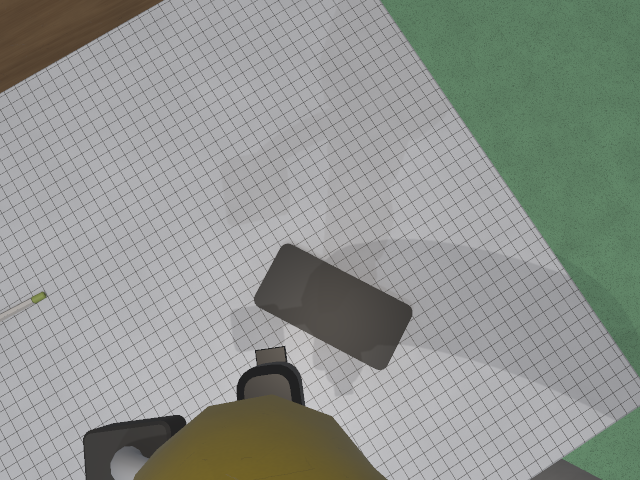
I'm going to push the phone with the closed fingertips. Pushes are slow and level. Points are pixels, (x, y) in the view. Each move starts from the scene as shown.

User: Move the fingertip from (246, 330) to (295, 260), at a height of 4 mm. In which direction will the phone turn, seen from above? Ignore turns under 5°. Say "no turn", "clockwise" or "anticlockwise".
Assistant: clockwise

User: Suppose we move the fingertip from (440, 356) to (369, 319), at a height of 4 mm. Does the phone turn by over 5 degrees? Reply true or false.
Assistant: false

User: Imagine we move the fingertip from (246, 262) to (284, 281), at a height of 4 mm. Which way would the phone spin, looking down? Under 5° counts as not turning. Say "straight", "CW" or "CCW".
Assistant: straight

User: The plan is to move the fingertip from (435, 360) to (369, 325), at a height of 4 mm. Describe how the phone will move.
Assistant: It slides along with almost no turn.

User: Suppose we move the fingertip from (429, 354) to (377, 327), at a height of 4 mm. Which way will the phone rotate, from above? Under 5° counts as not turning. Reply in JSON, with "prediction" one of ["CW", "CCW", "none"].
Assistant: {"prediction": "none"}

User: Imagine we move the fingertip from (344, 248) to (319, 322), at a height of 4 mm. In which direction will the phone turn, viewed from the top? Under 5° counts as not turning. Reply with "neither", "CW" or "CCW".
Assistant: CCW

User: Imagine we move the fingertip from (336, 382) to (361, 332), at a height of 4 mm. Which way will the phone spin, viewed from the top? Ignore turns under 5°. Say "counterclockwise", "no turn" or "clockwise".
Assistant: counterclockwise

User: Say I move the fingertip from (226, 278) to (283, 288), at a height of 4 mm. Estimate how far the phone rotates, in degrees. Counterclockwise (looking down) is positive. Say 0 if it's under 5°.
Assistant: 0

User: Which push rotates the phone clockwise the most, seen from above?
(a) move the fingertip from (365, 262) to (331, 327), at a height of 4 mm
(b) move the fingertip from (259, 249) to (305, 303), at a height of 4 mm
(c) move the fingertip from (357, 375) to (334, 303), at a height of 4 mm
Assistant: (a)
